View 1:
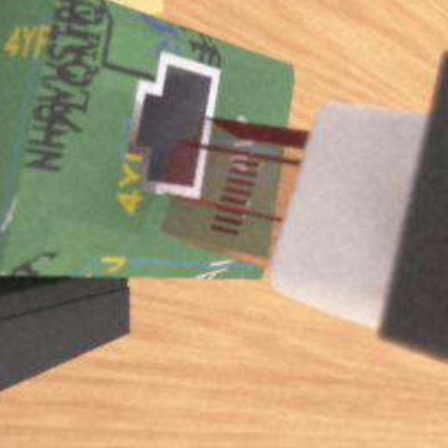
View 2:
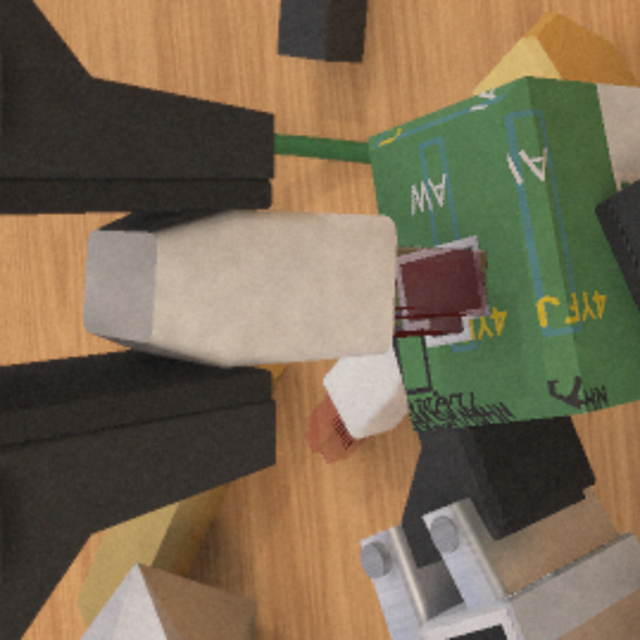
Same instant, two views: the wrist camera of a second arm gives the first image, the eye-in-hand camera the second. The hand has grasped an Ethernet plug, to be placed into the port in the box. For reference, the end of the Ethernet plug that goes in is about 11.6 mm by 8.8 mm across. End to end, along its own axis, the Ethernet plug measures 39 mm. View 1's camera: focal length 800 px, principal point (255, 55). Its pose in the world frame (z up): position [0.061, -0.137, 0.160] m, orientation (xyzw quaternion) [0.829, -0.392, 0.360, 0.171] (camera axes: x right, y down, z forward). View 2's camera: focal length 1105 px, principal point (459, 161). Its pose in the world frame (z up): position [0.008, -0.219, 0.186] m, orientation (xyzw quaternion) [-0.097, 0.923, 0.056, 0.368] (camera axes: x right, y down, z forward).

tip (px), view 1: (199, 182)
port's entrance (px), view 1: (180, 126)
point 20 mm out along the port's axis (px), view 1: (342, 144)
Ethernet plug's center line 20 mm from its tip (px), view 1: (378, 219)
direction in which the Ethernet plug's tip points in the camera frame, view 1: [-0.78, -0.06, 0.62]
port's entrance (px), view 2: (439, 285)
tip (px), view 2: (447, 279)
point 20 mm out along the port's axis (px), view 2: (297, 299)
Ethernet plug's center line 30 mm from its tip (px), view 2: (210, 282)
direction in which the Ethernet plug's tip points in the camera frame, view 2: [0.68, 0.07, 0.73]
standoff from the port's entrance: 0.0039 m
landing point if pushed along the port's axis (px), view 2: (472, 277)
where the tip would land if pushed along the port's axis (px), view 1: (171, 177)
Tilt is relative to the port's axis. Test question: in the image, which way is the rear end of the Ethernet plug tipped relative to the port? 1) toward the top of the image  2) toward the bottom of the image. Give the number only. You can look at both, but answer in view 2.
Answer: 1
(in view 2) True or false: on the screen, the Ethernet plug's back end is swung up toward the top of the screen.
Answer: True
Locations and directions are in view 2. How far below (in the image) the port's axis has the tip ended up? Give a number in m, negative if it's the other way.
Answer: -0.0005
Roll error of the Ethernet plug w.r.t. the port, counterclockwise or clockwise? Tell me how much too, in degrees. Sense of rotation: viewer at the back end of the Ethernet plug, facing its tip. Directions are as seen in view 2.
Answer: clockwise, 12.7°
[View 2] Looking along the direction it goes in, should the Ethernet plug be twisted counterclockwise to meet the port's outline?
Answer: Yes.
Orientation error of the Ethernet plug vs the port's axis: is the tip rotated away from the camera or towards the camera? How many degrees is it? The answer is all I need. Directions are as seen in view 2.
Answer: away, 1.5°
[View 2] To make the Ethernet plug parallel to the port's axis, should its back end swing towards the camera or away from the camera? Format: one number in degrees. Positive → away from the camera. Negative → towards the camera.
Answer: +1.5
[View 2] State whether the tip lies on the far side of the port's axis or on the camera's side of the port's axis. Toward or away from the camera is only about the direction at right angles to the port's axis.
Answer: camera's side
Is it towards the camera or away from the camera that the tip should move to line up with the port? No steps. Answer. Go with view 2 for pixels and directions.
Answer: away
